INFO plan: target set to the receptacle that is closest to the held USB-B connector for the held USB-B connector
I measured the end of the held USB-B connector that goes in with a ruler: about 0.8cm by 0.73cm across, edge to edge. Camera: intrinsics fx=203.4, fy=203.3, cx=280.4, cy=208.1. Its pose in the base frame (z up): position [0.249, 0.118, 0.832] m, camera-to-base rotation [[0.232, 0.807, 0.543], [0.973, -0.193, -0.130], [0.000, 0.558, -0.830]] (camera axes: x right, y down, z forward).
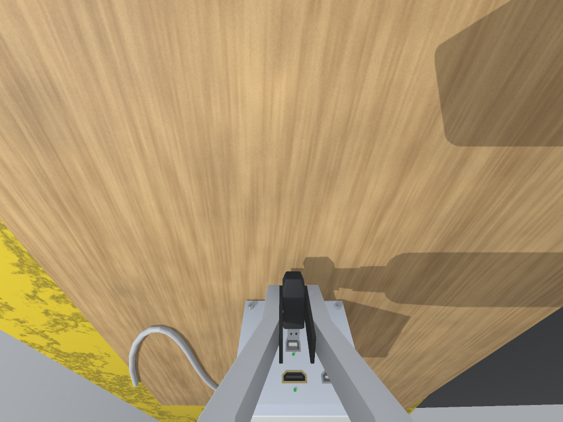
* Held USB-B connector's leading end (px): (293, 335)
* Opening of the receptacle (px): (292, 343)
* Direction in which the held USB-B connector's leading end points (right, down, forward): [0.02, 0.96, 0.28]
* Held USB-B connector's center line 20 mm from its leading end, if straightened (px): (294, 320)
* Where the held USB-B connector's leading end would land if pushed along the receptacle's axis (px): (292, 343)
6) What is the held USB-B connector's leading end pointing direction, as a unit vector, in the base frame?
[0.93, -0.21, 0.30]
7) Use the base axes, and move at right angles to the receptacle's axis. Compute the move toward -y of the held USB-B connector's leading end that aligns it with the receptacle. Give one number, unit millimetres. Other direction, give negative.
-0.1
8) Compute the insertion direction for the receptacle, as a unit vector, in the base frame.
[0.97, -0.23, 0.00]
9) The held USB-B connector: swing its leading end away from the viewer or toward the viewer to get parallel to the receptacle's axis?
Away
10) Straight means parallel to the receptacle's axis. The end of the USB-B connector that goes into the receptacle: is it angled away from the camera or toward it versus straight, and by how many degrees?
Toward the camera, 17°
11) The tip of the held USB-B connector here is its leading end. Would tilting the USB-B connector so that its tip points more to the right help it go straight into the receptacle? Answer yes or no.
no
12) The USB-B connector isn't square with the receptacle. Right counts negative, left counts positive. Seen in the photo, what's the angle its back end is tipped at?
3°
